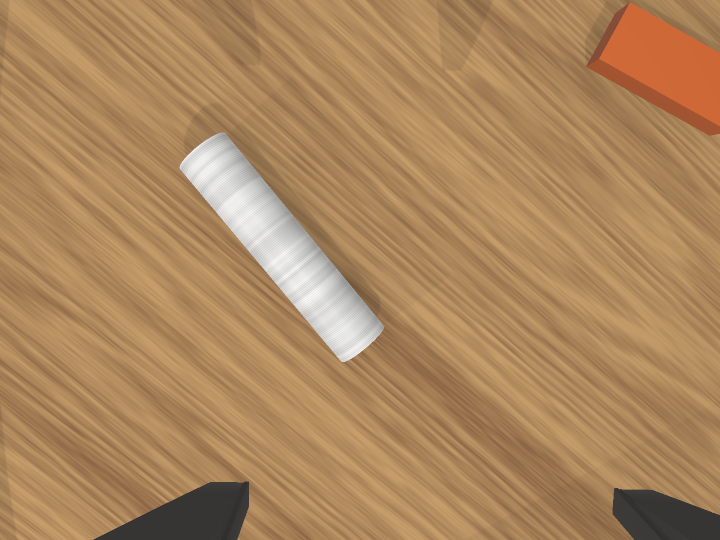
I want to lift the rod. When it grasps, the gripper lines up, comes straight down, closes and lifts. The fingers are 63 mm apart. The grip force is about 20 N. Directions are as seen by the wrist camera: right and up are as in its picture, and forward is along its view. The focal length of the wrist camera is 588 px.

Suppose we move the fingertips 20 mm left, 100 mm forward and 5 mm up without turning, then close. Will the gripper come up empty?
Yes

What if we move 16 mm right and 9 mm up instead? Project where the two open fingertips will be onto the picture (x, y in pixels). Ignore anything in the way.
(341, 443) and (704, 450)

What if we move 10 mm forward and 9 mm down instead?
(259, 519) and (589, 524)

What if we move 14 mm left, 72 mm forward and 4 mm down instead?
(248, 414) and (460, 418)

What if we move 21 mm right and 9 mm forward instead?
(369, 476) and (703, 483)
